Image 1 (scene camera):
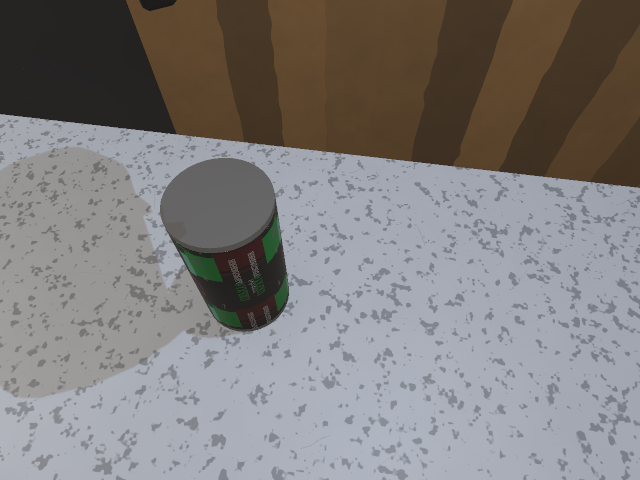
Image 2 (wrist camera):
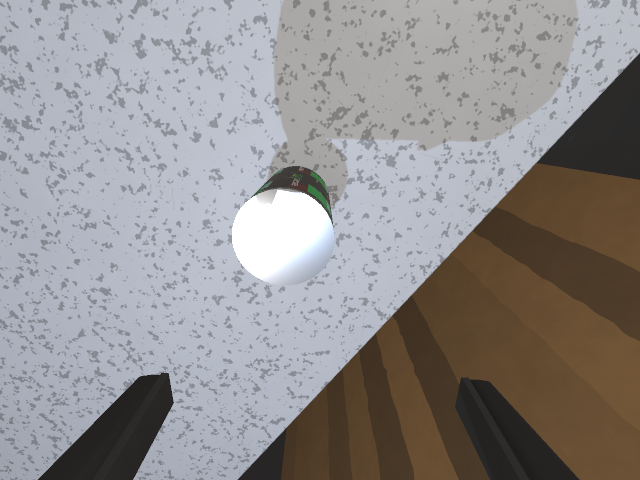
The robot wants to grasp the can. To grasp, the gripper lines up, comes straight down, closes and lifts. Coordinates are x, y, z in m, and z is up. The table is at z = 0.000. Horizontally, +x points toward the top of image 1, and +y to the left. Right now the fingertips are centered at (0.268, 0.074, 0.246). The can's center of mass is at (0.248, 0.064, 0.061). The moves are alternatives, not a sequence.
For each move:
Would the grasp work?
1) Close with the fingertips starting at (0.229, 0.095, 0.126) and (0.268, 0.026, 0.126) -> No.
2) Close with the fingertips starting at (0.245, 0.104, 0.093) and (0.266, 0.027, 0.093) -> Yes.
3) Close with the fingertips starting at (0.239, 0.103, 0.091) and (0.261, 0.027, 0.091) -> Yes.
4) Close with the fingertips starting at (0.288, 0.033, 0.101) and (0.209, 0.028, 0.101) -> No.
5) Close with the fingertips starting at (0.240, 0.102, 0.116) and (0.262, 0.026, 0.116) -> Yes.
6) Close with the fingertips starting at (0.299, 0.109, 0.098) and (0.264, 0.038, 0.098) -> No.
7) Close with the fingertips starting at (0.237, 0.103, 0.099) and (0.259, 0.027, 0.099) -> Yes.
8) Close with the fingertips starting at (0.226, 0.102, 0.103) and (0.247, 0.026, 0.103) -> Yes.
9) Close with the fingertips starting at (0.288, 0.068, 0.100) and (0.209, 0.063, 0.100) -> Yes.
